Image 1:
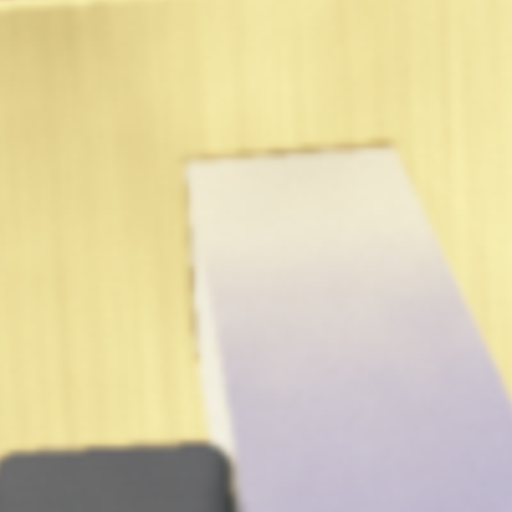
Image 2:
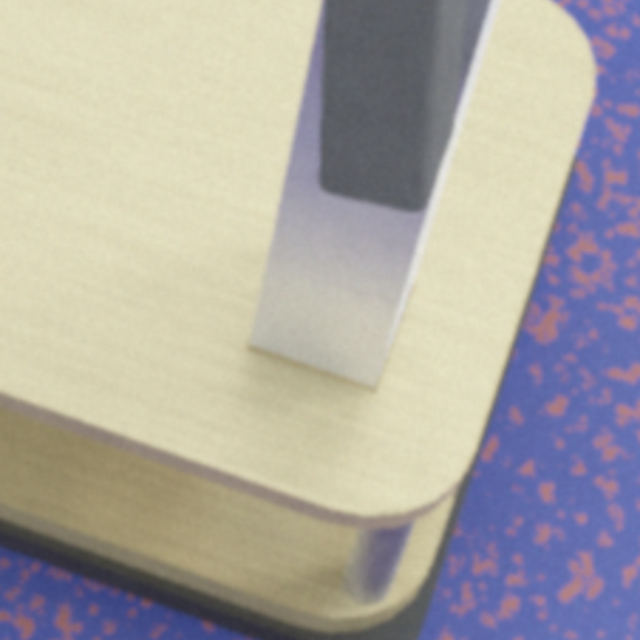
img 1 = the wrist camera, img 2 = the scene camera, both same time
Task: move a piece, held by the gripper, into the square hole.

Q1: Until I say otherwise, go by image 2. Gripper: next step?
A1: It's lined up and straight, so push it straight in.
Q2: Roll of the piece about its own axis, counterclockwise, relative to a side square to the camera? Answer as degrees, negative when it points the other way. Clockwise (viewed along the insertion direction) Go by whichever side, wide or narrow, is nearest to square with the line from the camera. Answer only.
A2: -5
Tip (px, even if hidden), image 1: x=295, y=251
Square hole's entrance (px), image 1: x=294, y=250
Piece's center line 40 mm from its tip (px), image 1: x=364, y=497
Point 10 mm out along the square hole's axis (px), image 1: x=309, y=300
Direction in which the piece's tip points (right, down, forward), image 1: [-0.12, -0.16, 0.98]
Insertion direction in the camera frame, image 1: [-0.13, -0.16, 0.98]
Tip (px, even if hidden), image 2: x=331, y=315
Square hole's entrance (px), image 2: x=330, y=315
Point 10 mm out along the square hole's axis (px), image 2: x=344, y=264
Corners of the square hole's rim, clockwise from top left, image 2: x=287, y=240, x=415, y=283, x=375, y=393, x=245, y=348
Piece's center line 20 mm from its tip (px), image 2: x=359, y=207
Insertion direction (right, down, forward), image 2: [0.01, 0.51, 0.86]
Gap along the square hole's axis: 0.2 mm
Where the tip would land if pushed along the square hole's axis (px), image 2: x=330, y=315
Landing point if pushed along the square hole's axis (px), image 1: x=294, y=250
